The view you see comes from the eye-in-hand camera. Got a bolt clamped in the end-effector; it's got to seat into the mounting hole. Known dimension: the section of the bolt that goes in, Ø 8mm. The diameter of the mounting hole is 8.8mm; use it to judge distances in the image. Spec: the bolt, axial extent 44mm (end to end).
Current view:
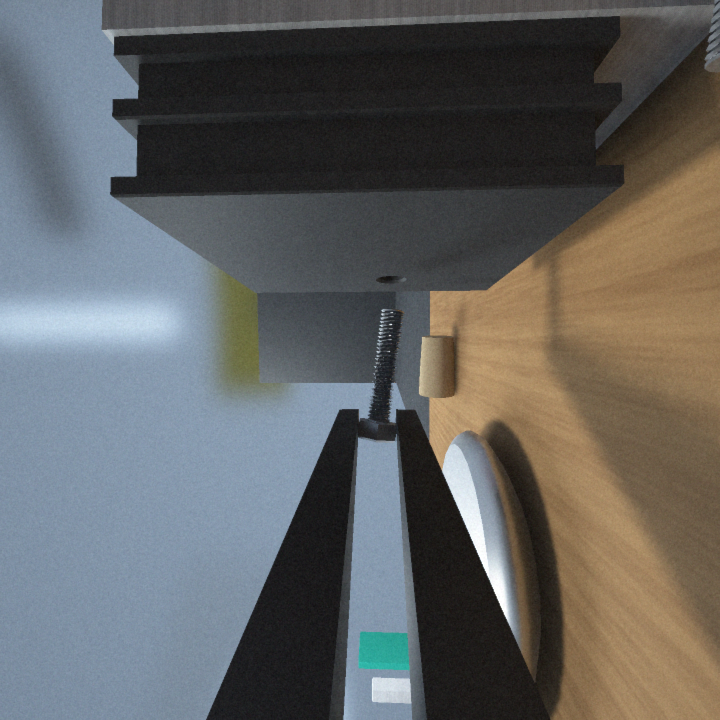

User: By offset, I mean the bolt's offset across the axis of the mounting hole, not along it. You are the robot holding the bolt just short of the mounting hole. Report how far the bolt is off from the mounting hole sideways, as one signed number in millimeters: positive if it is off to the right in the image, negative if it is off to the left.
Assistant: +0.6 mm
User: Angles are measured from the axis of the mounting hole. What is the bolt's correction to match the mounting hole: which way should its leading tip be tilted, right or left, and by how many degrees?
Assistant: Left, 7.7 degrees
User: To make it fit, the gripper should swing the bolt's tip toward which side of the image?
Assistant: Left
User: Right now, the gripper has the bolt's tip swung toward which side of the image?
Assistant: Right
